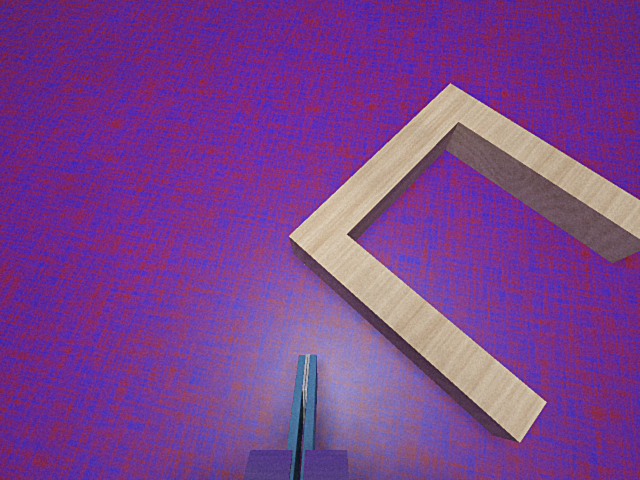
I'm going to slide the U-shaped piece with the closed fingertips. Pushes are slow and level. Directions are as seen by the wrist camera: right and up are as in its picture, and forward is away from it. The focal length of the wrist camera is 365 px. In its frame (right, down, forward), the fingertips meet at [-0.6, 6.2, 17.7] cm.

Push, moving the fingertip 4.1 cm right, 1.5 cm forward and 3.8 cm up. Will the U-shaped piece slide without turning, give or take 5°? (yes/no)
yes

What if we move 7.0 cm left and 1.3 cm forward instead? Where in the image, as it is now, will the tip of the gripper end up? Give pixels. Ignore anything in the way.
[174, 359]

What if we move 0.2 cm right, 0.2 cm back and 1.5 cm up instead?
[311, 339]
